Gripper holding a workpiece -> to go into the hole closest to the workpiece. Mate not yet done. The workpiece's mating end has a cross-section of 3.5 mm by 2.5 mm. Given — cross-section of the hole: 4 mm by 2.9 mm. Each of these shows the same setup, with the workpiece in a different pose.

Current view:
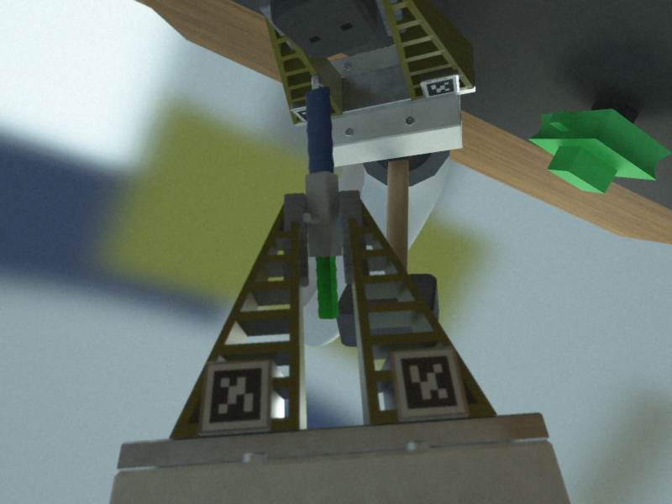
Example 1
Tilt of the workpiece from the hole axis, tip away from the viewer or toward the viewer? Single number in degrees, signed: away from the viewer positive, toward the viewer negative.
0
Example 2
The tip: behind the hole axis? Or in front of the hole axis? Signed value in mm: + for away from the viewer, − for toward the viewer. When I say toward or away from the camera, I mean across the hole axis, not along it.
-0.2
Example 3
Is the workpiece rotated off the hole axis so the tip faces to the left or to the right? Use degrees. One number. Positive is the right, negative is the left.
0
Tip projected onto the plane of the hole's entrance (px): (314, 39)

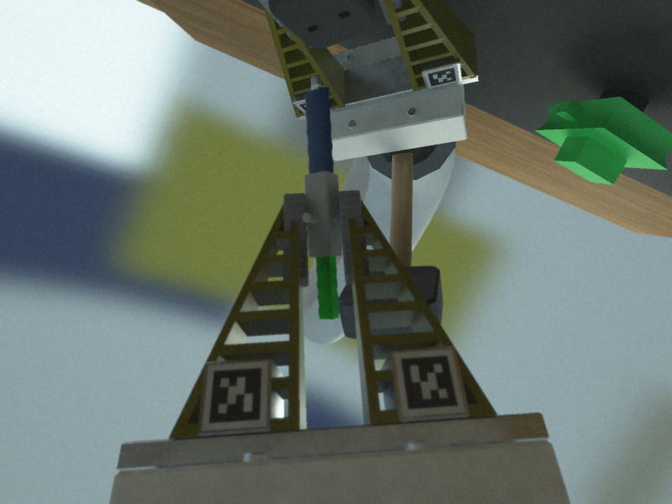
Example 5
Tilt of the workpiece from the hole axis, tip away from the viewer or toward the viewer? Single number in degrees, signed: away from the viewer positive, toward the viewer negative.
0
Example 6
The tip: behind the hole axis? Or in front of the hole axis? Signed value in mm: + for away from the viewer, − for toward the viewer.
0.0
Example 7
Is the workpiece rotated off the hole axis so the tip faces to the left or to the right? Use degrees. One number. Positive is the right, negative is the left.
0
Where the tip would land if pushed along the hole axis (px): (313, 28)
